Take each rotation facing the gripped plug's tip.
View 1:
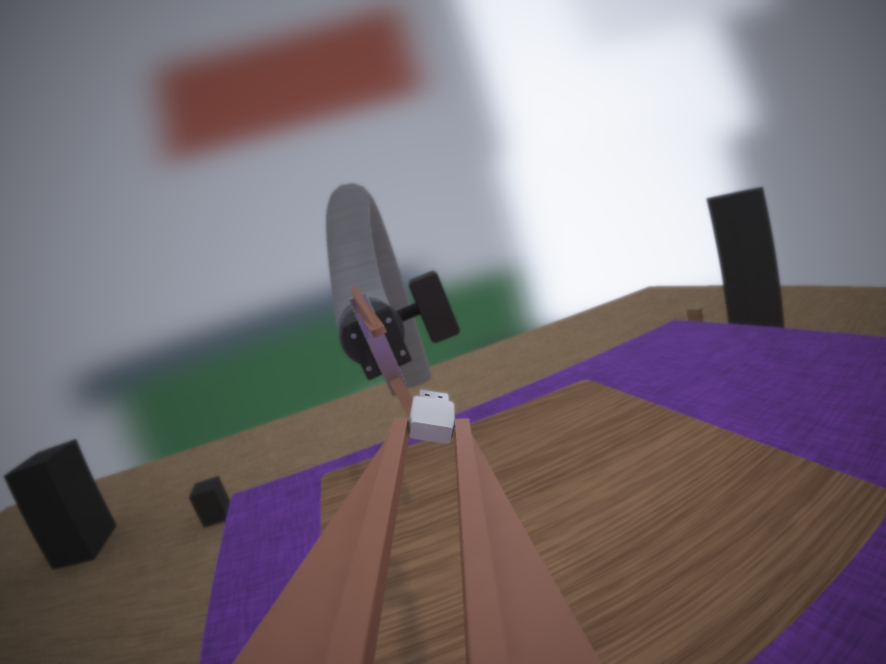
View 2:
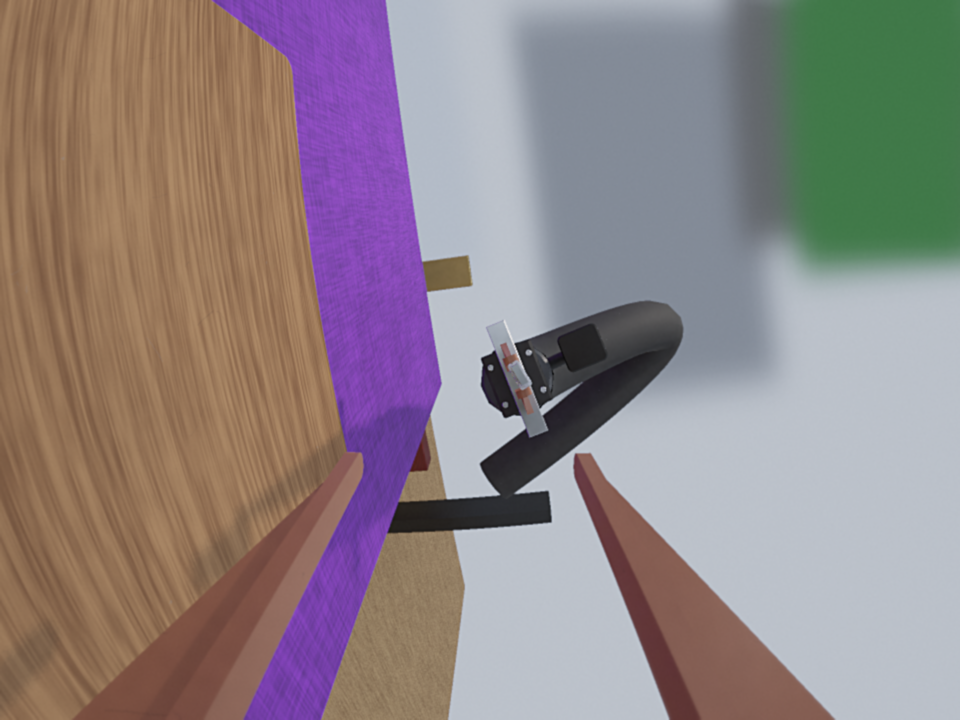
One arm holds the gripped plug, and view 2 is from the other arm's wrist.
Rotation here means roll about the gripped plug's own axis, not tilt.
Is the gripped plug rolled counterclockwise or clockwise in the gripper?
Counterclockwise
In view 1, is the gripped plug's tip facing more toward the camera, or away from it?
Away
